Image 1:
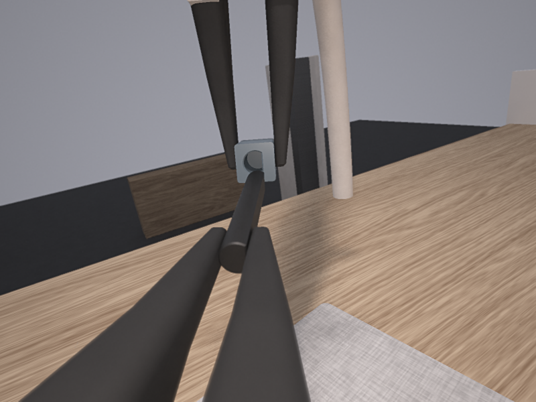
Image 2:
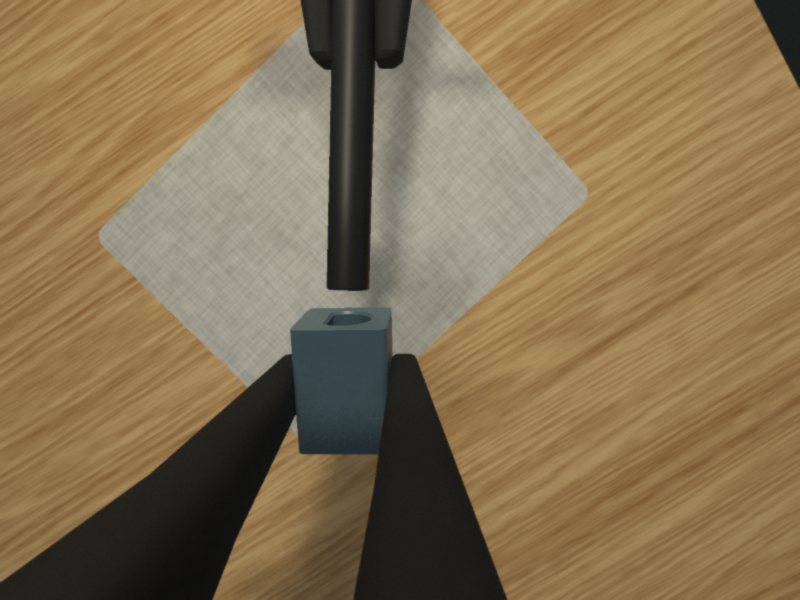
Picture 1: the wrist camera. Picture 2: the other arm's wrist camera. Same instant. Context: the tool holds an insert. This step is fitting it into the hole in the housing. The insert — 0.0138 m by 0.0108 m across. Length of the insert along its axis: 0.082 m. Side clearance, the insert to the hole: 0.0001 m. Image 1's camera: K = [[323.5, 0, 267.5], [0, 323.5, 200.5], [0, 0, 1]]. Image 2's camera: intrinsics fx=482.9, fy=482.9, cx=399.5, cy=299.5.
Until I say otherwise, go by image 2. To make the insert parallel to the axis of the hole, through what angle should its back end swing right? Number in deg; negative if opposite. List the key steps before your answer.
Leading end at (344, 289)
50 mm back along its center line: (349, 107)
If it were straight, that would be at (335, 100)
The difference has a component of 13.3 px right
At about 3.76 px/mm, that's 13.3 / 3.76 = 3.5 mm
Its back end leans asin(3.5 / 50) = 4° that way, so its leading end points left
Answer: -4
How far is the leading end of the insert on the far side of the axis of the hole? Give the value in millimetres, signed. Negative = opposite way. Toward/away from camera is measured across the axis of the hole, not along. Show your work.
Leading end at (344, 289), hole at (344, 317)
Gap along the axis ≈ 5.6 mm
Pushed straight in, it lands at (345, 308)
Its miss has a component of 8.9 px to the far side
Scale that way ≈ 0.86 px/mm
Offset = 8.9 / 0.86 = 10.3 mm
Answer: 10.3
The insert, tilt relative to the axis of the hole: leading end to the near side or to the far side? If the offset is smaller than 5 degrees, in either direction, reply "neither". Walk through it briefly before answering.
If it were straight, the insert would be seen about 79° from end-on
It's seen about 87° from end-on
Its back end leans 87 - 79 = 8° to the far side, so its leading end points to the near side
Answer: Near side
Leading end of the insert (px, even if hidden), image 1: (258, 181)
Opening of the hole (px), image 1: (255, 162)
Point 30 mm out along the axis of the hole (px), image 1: (251, 171)
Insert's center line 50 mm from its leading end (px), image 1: (247, 219)
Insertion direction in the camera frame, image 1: [0.03, -0.26, 0.97]
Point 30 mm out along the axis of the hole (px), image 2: (339, 201)
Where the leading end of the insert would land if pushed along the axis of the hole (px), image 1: (258, 179)
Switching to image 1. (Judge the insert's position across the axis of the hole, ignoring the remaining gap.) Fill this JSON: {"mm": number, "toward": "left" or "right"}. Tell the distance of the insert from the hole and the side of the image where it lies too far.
{"mm": 2.0, "toward": "right"}
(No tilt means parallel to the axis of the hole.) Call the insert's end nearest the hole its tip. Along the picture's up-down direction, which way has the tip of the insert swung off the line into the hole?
Upward
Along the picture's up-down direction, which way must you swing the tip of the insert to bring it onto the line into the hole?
Downward
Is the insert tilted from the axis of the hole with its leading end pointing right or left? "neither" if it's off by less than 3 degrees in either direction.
neither
